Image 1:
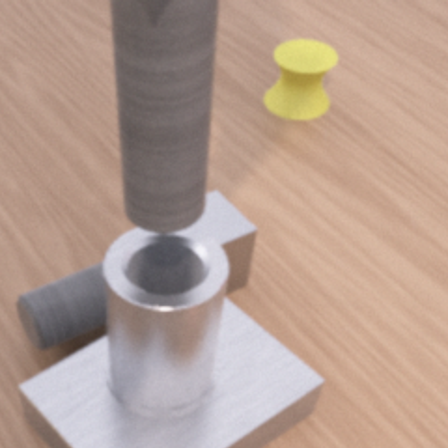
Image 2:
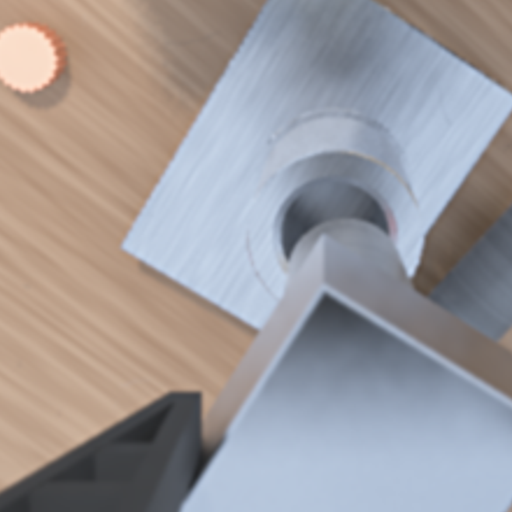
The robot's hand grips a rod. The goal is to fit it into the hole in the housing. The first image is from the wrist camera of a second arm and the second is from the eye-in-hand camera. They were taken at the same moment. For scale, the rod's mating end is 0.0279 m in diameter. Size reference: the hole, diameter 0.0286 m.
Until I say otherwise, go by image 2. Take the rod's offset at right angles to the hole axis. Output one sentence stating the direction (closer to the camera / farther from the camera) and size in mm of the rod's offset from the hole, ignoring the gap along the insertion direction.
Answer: The rod is 3.7 mm farther from the camera.

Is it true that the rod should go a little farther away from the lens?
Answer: No

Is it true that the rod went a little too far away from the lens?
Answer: Yes

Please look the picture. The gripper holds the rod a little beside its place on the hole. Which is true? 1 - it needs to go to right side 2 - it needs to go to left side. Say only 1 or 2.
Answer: 2

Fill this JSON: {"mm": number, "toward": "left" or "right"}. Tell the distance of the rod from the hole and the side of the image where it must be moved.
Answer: {"mm": 2.2, "toward": "left"}

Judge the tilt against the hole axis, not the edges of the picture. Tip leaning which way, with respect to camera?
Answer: Away from the camera.

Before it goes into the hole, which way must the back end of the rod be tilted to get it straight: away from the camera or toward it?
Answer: The back end must be tilted 5° away from the camera.
